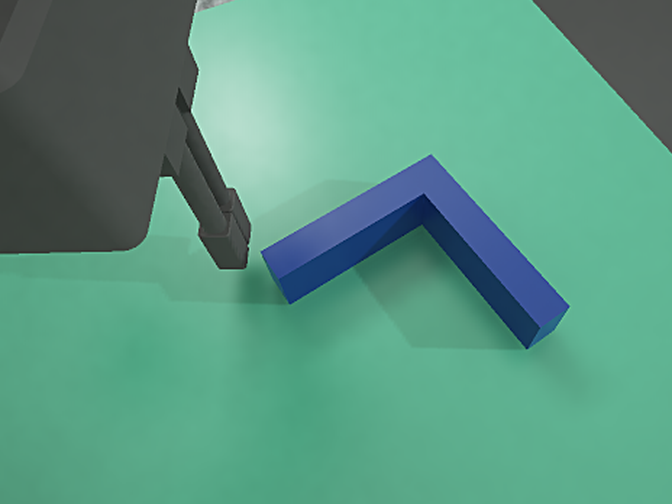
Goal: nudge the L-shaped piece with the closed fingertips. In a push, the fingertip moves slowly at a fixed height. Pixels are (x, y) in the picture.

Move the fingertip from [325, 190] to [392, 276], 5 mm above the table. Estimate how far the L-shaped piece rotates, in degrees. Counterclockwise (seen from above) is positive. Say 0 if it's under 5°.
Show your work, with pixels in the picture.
In the picture, it goes mostly down.
The center of mass is at [419, 243]. Projected to the push's height, it's at [418, 252].
The push's line passes left of the center of mass.
Pushing down, left of the center of mass, turns it counterclockwise.
Answer: 28
